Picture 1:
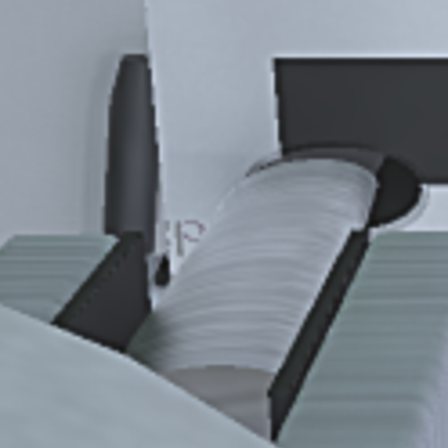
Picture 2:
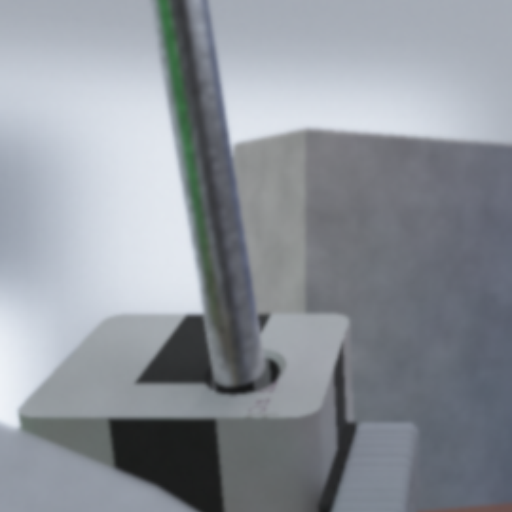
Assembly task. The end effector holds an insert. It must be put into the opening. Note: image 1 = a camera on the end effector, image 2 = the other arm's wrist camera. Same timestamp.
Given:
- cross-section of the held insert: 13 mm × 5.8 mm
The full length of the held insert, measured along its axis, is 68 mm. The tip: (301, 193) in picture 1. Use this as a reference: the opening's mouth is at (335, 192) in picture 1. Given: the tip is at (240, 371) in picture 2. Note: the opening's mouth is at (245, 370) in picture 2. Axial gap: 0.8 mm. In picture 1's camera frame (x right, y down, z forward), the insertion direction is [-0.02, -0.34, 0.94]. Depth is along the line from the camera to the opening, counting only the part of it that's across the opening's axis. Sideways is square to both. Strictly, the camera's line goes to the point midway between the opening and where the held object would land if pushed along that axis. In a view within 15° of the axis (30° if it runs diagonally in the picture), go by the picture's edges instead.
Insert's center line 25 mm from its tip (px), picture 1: (271, 255)
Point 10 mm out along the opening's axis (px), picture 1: (316, 226)
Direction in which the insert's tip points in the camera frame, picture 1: [-0.10, -0.24, 0.97]
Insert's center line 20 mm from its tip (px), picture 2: (210, 193)
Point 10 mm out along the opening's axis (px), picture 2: (239, 286)
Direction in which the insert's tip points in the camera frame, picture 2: [0.10, 0.95, 0.31]
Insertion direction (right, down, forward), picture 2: [0.00, 0.92, 0.39]
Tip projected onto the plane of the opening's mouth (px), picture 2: (240, 378)
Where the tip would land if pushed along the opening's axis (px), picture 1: (303, 191)

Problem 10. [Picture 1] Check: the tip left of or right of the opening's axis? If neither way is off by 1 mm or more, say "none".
Left

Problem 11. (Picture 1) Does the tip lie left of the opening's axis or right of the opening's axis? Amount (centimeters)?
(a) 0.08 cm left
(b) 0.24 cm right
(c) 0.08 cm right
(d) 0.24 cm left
d

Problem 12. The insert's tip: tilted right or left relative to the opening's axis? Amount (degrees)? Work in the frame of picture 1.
1° left

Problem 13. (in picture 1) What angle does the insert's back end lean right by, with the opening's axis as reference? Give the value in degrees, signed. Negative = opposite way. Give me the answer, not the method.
1

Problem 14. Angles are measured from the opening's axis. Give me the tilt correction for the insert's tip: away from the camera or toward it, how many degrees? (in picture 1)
Toward the camera, 7°

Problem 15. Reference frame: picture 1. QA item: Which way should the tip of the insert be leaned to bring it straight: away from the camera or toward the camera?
The tip should be leaned 7° toward the camera.

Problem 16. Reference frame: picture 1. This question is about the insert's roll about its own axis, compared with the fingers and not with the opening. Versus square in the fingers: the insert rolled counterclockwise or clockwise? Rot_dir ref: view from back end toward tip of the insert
Counterclockwise

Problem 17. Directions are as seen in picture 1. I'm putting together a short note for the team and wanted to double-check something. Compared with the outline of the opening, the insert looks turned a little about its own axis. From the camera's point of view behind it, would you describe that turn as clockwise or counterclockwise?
Counterclockwise

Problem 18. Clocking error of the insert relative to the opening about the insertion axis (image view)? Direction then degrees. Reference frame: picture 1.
CCW 7 deg

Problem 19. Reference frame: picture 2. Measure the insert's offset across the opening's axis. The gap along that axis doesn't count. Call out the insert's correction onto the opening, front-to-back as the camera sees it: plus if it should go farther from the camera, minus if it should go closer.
+2.7 mm

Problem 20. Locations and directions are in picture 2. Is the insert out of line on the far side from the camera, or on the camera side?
On the camera side, 2.7 mm.

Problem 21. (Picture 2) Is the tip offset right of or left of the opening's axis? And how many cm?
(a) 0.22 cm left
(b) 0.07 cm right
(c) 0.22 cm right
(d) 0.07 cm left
d

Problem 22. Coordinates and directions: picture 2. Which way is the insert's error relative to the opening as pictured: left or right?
Left

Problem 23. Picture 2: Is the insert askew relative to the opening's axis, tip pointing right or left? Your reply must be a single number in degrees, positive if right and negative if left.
5

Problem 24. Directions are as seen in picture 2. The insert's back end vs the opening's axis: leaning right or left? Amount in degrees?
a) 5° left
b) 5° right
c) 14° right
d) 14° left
a
